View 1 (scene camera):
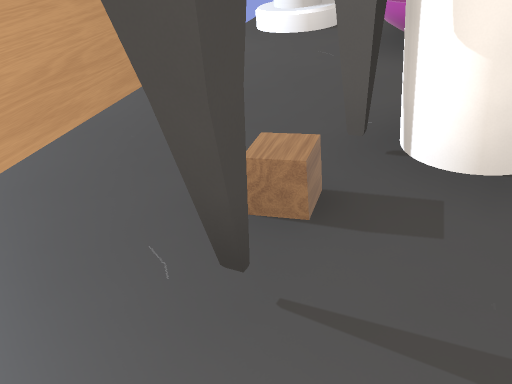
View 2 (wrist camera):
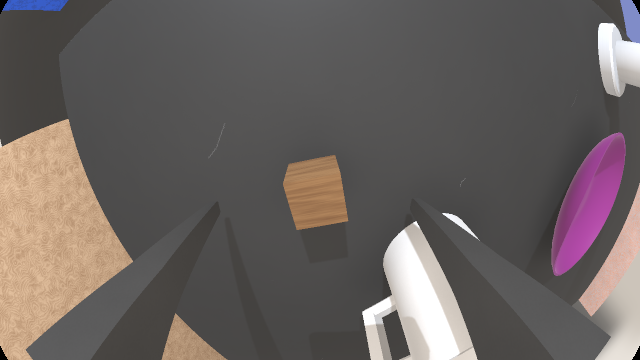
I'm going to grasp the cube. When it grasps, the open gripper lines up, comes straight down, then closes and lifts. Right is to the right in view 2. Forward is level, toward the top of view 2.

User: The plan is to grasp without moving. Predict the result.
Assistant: It's held firmly, and lifts cleanly.
